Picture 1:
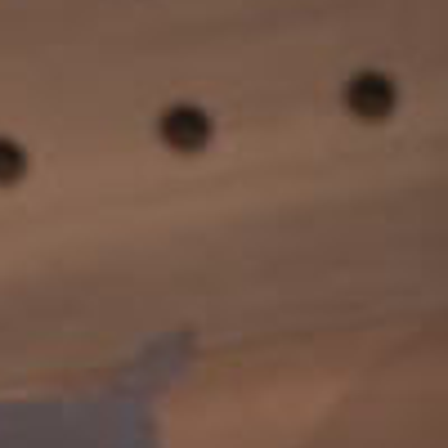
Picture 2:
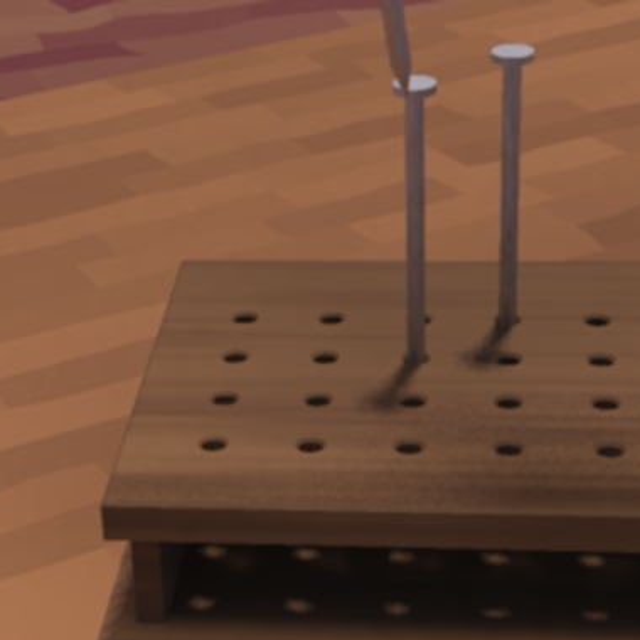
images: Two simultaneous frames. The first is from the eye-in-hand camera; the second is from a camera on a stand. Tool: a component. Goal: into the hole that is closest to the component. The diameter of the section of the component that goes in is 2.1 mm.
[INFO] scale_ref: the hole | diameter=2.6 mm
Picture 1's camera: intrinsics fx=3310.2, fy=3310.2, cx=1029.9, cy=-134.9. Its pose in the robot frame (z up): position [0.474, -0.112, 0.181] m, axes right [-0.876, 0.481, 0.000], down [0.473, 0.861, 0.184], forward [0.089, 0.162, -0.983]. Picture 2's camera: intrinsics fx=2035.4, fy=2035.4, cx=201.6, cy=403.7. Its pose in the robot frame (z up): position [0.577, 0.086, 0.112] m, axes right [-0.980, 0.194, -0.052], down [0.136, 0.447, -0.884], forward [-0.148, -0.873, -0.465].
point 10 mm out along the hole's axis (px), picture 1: (330, 148)
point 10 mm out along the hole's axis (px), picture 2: (408, 359)
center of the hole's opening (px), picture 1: (369, 98)
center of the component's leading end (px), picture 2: (406, 95)
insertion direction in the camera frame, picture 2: [0.05, 0.88, 0.46]
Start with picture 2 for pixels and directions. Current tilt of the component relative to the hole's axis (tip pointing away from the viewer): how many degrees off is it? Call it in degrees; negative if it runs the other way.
0
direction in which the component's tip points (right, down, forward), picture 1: [0.14, -0.21, 0.97]
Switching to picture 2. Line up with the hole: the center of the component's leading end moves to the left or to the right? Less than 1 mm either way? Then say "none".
none
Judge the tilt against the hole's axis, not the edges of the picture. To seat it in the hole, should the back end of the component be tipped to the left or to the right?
right
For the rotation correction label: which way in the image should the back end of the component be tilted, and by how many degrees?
Right, 9°
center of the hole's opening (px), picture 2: (409, 446)
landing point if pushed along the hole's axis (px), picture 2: (408, 447)
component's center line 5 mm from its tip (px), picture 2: (397, 45)
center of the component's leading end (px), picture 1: (193, 330)
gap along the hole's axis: 37.6 mm
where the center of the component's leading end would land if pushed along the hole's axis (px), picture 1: (369, 102)
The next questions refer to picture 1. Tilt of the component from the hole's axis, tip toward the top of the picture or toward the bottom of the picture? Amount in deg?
up, 2°
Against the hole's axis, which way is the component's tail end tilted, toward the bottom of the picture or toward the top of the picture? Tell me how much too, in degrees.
down, 2°
